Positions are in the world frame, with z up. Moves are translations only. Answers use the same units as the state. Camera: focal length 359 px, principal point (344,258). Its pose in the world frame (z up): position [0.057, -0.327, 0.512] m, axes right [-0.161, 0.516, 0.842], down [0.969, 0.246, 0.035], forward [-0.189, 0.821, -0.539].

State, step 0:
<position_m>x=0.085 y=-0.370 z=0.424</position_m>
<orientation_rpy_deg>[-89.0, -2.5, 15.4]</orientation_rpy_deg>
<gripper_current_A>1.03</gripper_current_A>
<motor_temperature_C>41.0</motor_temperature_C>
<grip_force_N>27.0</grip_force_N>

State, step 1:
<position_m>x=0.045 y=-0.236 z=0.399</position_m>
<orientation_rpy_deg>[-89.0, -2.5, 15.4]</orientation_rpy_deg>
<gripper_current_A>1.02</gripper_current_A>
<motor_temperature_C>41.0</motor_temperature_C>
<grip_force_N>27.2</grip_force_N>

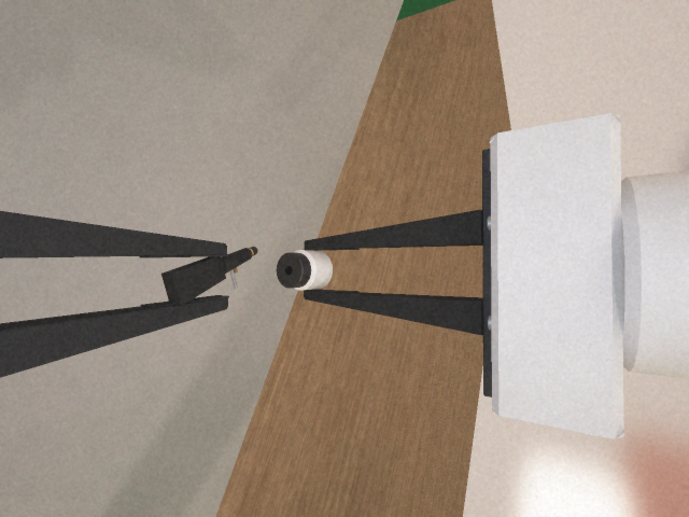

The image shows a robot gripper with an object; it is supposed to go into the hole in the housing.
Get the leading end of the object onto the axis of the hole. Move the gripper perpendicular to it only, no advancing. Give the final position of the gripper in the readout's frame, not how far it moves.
x=0.054 y=-0.234 z=0.403

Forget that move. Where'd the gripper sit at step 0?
x=0.085 y=-0.370 z=0.424

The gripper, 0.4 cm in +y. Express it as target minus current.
x=0.000 y=0.004 z=0.000
